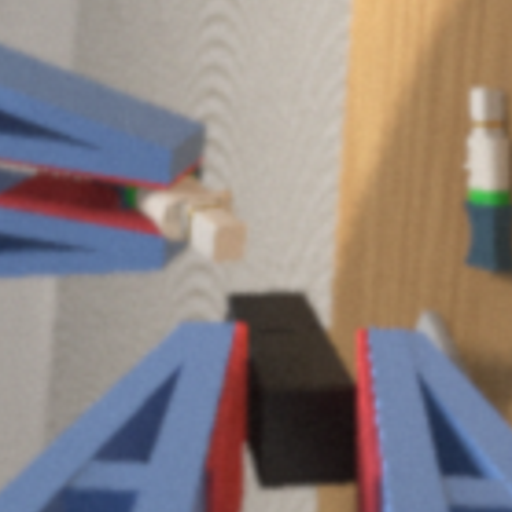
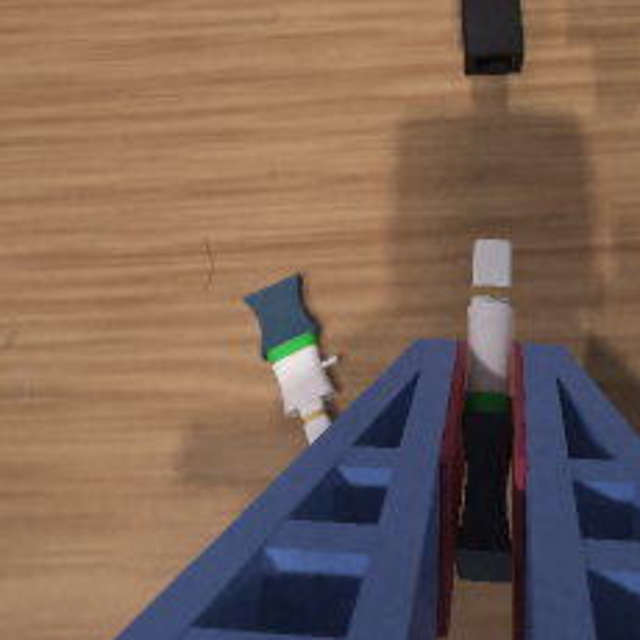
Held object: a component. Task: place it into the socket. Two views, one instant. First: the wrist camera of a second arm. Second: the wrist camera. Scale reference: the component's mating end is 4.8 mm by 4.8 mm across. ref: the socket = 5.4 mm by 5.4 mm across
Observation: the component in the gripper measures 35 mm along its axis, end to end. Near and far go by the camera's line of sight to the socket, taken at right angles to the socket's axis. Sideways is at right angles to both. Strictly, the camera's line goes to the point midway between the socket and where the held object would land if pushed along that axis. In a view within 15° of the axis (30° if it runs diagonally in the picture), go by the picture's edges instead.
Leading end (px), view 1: x=229, y=244
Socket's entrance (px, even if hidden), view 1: x=265, y=332
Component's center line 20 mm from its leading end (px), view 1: x=168, y=194
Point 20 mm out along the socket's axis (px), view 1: x=241, y=272
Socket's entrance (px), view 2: x=493, y=64
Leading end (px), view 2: x=493, y=248
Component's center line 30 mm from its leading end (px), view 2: x=485, y=508
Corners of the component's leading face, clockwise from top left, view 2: x=474, y=238, x=511, y=239, x=511, y=258, x=474, y=257
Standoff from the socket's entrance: 26.0 mm
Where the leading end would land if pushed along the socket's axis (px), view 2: x=481, y=63
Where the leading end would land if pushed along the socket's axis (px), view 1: x=258, y=315

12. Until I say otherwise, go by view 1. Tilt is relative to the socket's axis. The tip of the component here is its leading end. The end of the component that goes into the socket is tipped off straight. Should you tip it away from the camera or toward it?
toward

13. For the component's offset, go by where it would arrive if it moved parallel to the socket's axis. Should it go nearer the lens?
No

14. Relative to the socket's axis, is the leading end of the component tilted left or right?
Right

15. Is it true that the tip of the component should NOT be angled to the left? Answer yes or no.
no

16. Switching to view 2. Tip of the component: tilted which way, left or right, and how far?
4.4° to the right

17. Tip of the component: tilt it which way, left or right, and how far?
4.4° to the left
